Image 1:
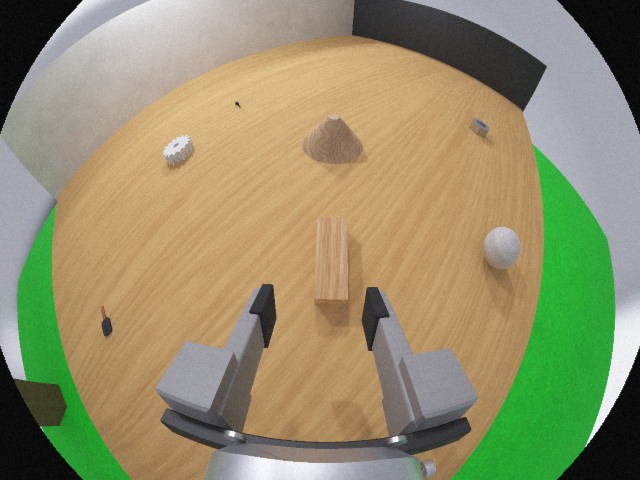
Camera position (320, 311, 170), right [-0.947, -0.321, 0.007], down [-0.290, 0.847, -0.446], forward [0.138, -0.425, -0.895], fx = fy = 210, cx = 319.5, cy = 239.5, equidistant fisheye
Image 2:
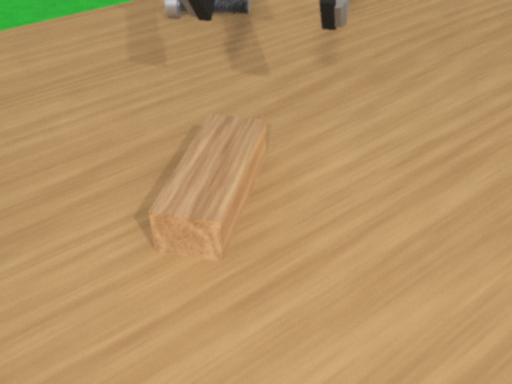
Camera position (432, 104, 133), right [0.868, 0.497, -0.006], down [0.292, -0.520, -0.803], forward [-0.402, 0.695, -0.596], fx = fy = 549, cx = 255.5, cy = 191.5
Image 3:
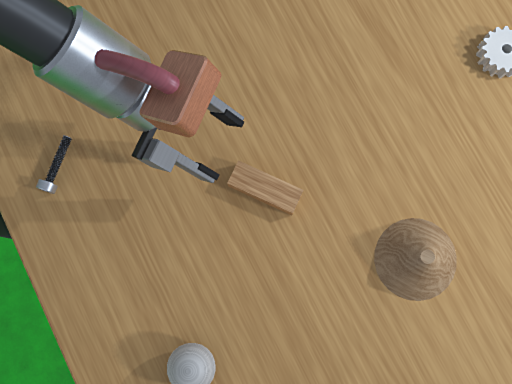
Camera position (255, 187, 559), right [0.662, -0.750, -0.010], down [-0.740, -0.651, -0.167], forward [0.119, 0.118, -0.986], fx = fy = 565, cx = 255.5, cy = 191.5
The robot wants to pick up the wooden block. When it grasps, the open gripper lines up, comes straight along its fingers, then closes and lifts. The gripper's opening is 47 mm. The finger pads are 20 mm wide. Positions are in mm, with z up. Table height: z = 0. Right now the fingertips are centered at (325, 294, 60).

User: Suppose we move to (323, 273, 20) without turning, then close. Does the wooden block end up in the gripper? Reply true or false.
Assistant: true

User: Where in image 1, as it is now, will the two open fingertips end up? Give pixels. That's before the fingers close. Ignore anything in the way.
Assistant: (298, 285) and (361, 287)

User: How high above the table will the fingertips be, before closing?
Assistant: 20 mm
